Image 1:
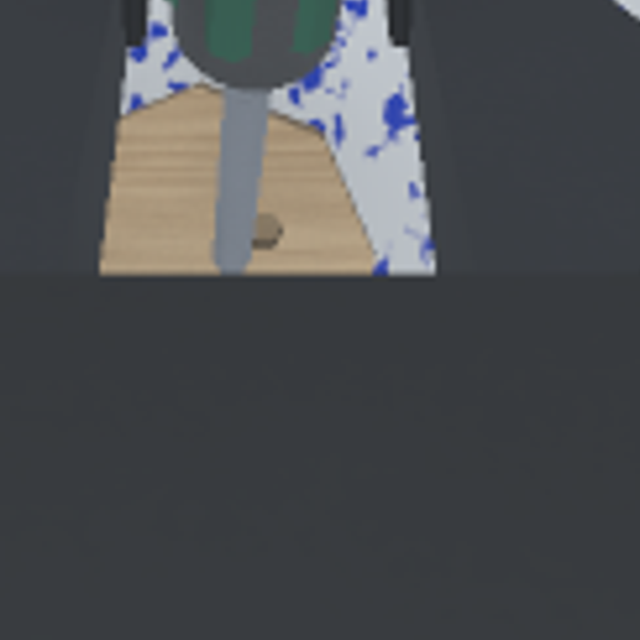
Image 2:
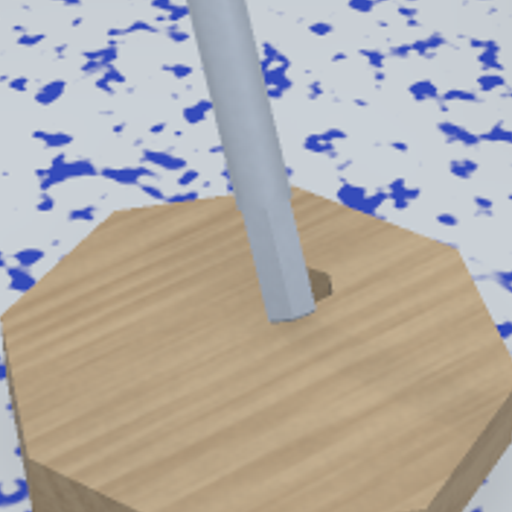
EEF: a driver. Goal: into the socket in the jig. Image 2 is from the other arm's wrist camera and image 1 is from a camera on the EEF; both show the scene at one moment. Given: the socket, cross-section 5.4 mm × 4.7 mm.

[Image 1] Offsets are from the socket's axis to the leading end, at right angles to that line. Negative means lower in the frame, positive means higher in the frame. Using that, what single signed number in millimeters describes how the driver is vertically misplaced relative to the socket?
-3.6 mm

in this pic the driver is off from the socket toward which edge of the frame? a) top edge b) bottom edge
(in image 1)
b

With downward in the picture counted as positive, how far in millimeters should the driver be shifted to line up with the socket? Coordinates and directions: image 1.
-3.6 mm

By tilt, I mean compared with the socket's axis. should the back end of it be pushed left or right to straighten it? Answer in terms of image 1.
left

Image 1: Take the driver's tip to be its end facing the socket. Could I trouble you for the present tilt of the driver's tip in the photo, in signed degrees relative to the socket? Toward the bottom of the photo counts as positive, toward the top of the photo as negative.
+31°

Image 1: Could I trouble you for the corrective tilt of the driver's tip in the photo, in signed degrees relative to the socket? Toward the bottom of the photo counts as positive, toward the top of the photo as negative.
-31°

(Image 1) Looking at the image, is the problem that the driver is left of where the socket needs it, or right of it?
It's left of it.
